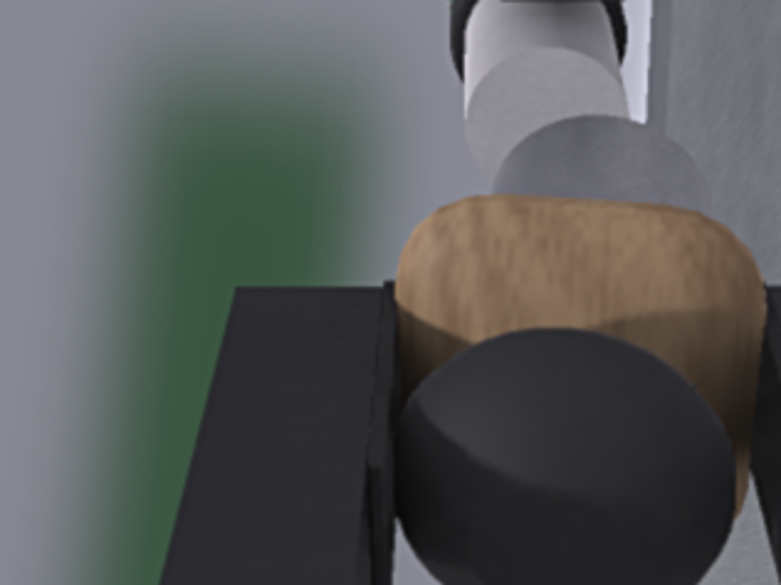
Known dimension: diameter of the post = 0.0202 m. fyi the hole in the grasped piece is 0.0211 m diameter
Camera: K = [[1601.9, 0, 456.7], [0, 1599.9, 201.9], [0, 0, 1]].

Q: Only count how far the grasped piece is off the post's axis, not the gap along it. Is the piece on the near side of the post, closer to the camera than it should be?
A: No
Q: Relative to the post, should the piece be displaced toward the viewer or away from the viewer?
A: Toward the viewer
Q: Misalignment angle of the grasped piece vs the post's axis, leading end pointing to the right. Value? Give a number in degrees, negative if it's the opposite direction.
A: 8
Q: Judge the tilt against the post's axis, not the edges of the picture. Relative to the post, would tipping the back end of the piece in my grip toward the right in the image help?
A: Yes
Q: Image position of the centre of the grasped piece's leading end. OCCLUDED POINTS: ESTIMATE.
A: x=600, y=215
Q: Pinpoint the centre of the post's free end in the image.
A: x=547, y=124
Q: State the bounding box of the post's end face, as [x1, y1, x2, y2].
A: [465, 48, 629, 197]
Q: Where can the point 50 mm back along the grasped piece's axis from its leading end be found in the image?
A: x=557, y=505
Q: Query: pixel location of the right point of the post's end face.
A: x=629, y=113
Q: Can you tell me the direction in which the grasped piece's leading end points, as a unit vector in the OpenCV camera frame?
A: [0.15, -0.47, 0.87]
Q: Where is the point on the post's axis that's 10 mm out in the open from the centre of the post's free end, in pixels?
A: x=551, y=159
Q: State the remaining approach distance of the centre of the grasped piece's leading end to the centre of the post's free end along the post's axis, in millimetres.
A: 22.4 mm
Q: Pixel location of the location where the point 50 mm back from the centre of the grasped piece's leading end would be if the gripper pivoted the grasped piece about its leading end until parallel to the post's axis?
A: x=644, y=497
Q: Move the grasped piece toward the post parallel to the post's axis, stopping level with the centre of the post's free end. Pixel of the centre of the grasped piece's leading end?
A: x=586, y=130
